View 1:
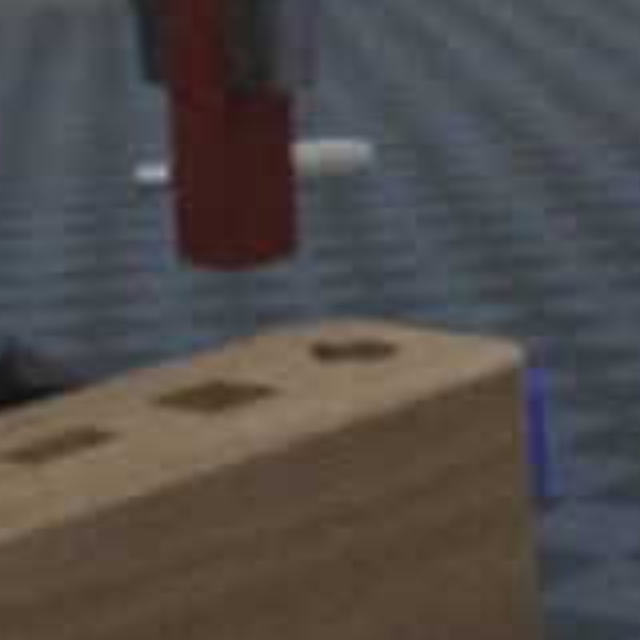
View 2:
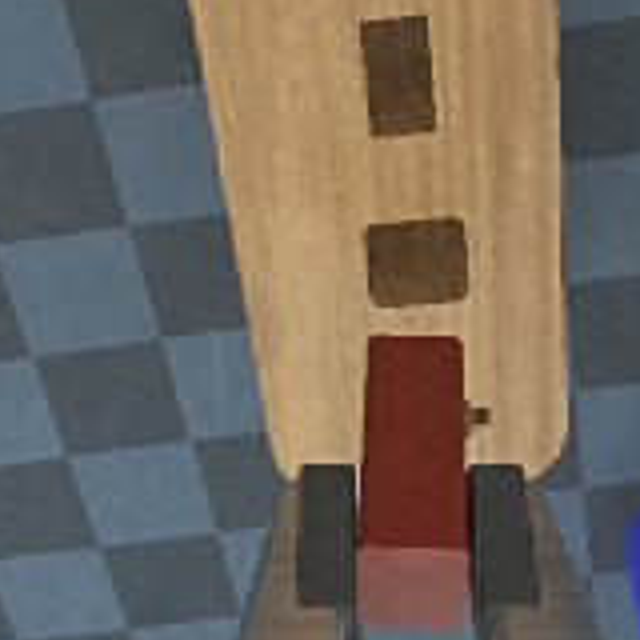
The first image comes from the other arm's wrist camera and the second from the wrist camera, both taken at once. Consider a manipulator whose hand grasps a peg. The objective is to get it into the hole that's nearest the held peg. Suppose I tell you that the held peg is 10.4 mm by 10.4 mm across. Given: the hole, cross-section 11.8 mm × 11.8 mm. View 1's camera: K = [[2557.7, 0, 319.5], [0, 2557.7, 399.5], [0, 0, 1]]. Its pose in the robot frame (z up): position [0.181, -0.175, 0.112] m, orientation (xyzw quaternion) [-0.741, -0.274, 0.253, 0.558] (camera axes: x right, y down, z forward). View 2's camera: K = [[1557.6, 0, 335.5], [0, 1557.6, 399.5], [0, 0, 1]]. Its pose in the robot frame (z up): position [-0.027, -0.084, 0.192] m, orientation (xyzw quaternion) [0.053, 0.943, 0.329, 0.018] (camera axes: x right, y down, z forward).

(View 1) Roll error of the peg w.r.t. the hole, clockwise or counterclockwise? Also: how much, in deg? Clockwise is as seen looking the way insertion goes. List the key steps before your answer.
Across its leading end, its midline runs from (201, 265) to (273, 250)
Matched to the hole, that would run from (204, 266) to (269, 249)
So it's rolled about 6° clockwise
=> 6° clockwise

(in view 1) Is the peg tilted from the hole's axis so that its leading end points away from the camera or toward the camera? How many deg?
2° away

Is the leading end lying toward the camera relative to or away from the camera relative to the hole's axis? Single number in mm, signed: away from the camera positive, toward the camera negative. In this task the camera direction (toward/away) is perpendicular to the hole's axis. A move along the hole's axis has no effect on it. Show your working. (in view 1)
View 1: leading end at (237, 258), hole at (214, 396)
View 2: leading end at (413, 373), hole at (416, 263)
Let g be the gap along the axis, d the offset away from view 1's camera, and s the offset to the right in view 1
s ≈ 3.9 mm
In view 1 it looks 15.3 mm out along the axis: 0.97 g + 0.24 d = 15.3
In view 2 it looks -1.2 mm across the axis (right is positive): 0.74 d - 0.67 s = -1.2
Solving: g = 15.3 mm, d = 1.9 mm
=> 1.9

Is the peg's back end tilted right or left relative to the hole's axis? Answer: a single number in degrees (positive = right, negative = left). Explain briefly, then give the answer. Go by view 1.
Leading end at (237, 258)
20 mm back along its center line: (229, 81)
If it were straight, that would be at (223, 81)
The difference has a component of 6.0 px right
At about 9.04 px/mm, that's 6.0 / 9.04 = 0.7 mm
Its back end leans asin(0.7 / 20) = 2° that way, so its leading end points left
=> 2
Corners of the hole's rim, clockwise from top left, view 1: (140, 401), (215, 378), (288, 390), (213, 415)
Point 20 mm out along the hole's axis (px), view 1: (200, 222)
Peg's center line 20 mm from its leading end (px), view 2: (412, 497)
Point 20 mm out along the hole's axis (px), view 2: (424, 368)
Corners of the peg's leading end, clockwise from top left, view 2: (366, 334), (463, 336), (458, 411), (365, 409)
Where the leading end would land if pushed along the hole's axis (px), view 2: (408, 294)
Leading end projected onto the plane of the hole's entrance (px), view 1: (248, 389)

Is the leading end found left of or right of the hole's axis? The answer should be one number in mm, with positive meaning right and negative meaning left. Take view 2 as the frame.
-1.2

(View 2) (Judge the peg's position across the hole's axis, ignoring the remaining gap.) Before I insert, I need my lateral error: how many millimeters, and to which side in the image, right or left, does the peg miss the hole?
1.2 mm, left
